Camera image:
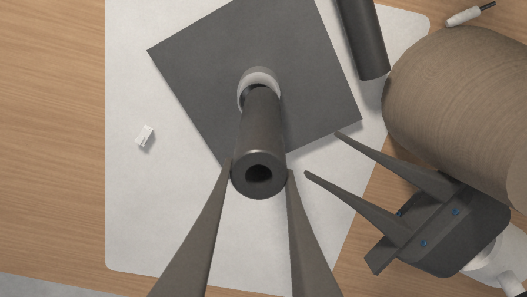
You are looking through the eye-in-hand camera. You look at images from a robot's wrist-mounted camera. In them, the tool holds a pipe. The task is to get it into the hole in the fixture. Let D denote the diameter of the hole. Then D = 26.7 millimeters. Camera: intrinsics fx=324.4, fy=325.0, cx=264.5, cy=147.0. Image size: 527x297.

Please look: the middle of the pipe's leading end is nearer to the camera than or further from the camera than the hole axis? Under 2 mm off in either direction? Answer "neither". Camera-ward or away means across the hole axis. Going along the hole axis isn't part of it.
neither

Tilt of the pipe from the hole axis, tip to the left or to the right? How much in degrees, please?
0°

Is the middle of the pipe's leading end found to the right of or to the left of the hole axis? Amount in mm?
right, 3.1 mm

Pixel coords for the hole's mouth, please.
(257, 101)

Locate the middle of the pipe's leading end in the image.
(261, 104)

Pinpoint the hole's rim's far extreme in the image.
(256, 118)

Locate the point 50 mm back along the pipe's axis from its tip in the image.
(260, 129)

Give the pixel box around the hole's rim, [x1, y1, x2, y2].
[240, 84, 275, 118]

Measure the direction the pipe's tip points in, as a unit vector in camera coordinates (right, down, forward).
[0.01, -0.43, 0.90]

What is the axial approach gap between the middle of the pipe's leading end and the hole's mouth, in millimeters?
2.1 mm

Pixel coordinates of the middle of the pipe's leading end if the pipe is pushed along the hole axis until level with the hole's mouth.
(261, 103)

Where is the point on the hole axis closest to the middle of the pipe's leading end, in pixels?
(257, 102)

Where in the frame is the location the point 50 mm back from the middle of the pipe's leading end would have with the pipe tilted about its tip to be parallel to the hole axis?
(260, 129)
